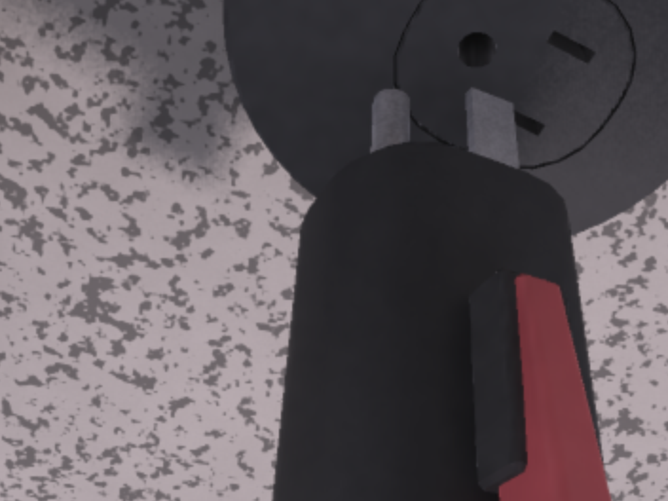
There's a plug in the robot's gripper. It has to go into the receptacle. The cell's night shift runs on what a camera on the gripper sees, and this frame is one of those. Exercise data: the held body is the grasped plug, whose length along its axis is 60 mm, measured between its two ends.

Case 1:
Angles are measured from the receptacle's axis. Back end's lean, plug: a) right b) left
b

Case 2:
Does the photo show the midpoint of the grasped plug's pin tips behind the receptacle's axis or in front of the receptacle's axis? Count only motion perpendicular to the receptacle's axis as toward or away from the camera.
Behind

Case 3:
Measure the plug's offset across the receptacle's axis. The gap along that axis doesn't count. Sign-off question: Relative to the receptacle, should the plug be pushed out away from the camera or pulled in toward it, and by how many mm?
In toward the camera, 2.0 mm

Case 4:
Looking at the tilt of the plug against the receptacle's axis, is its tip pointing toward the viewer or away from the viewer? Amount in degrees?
20° toward

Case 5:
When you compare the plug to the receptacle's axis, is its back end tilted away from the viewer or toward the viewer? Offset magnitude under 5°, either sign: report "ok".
Away

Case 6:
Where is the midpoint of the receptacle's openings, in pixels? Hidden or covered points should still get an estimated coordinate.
(514, 68)

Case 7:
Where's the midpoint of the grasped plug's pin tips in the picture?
(431, 112)

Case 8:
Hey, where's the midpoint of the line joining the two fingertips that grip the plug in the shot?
(424, 365)

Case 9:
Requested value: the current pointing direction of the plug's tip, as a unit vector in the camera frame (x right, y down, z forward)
[0.01, -0.75, 0.66]

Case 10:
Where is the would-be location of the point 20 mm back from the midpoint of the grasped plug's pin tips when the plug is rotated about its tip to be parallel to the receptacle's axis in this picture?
(435, 194)

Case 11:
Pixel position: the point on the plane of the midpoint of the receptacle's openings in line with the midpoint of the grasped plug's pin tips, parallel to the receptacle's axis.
(430, 95)
